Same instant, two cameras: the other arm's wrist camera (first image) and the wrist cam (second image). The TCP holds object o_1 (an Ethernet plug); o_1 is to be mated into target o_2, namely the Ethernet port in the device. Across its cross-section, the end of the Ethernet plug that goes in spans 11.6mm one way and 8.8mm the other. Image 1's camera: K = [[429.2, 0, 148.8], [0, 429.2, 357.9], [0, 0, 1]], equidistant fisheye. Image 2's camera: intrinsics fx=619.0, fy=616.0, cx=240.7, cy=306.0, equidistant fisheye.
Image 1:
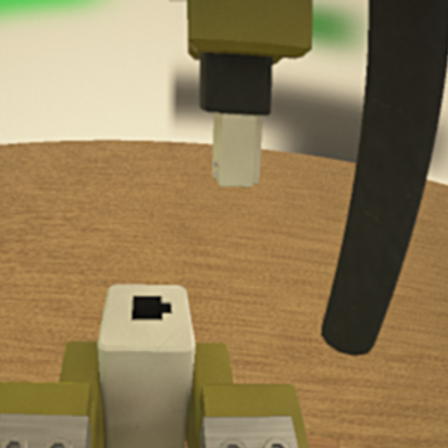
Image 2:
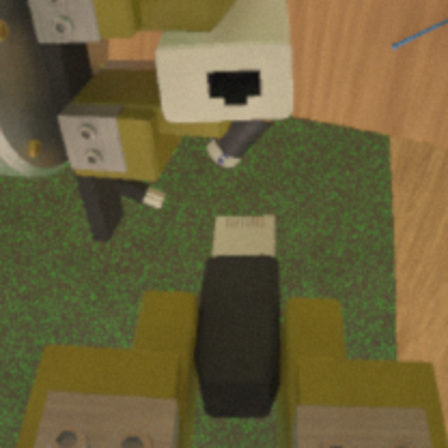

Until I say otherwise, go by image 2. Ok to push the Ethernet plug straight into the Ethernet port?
No. Move the Ethernet plug 4.1 mm to the left and 17.2 mm nearer to the camera. Then slide it straight in.

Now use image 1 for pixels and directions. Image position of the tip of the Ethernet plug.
[231, 181]

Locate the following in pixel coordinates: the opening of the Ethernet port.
[147, 307]

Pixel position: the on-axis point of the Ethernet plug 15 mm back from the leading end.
[233, 112]

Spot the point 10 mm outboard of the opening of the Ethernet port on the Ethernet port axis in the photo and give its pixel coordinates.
[147, 268]

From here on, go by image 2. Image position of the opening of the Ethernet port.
[234, 84]

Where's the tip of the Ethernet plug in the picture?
[246, 228]

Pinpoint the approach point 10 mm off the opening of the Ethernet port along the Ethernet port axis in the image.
[232, 105]

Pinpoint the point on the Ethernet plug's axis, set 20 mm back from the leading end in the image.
[242, 298]

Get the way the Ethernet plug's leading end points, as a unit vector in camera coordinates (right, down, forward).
[0.04, -0.73, 0.69]

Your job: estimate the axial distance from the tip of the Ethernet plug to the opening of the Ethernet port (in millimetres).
30.0 mm

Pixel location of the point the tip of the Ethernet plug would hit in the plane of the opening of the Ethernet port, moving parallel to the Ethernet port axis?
[248, 147]

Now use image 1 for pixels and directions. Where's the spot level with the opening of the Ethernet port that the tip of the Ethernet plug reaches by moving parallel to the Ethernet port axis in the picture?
[219, 303]

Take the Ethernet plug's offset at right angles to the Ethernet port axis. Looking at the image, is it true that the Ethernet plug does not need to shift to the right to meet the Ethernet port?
Yes

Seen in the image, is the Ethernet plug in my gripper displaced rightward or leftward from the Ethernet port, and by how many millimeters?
Rightward, 17.2 mm
